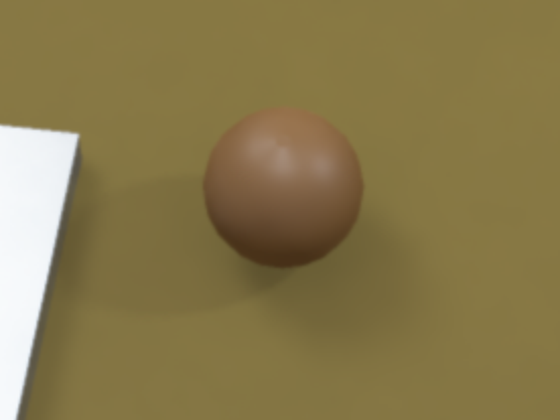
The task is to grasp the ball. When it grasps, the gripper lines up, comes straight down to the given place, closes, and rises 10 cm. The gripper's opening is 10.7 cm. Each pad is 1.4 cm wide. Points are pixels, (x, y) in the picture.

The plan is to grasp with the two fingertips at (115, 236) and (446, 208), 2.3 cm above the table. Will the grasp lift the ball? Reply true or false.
true
